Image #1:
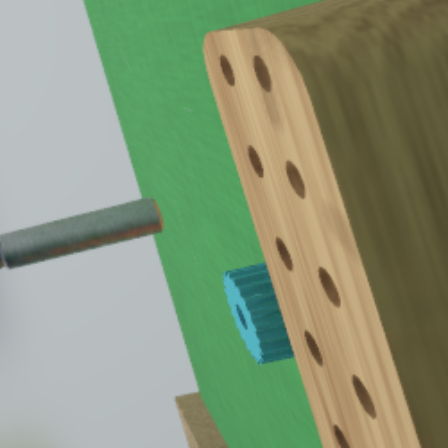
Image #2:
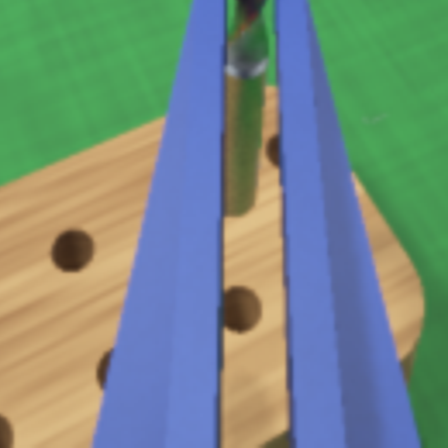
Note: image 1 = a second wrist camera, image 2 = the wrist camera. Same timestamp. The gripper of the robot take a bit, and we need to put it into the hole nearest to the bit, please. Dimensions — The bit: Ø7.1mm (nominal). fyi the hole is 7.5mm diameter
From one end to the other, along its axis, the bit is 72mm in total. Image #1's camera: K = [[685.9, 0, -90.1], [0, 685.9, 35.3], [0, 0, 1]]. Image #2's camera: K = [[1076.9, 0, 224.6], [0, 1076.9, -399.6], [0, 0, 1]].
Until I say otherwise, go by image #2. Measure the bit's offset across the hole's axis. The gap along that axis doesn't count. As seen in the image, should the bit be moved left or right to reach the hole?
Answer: Right

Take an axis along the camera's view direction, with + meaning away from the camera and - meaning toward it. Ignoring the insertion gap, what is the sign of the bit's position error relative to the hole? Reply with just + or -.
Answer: +
